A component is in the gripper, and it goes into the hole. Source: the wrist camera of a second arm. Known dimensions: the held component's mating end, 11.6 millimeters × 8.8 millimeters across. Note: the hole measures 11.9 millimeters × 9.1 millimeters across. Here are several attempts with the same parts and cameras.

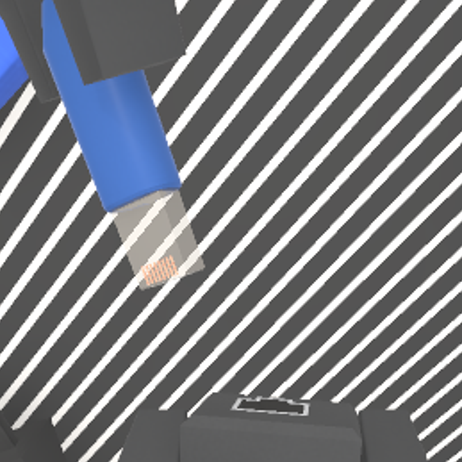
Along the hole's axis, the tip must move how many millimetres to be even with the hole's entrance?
21 mm

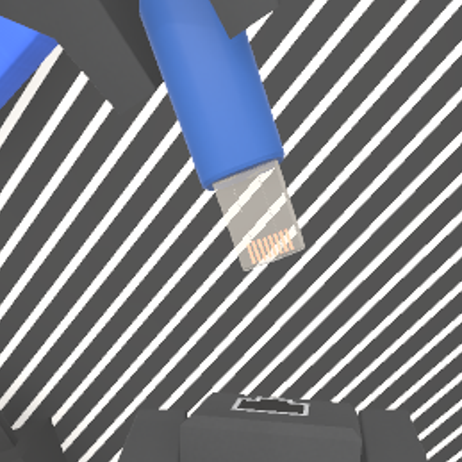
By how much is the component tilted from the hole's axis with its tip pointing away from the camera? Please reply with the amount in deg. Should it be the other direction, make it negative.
-1
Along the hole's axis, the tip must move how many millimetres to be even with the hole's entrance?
26 mm

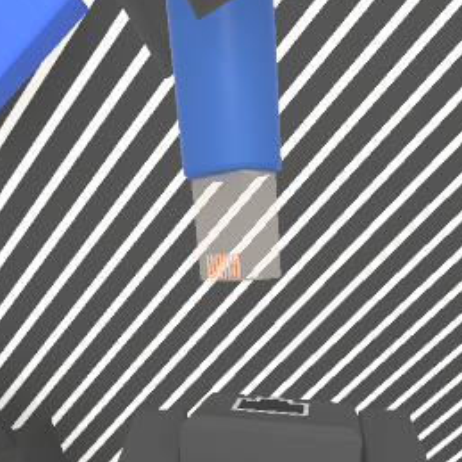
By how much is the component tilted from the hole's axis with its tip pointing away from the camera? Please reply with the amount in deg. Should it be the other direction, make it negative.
1
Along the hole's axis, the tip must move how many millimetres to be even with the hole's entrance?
22 mm
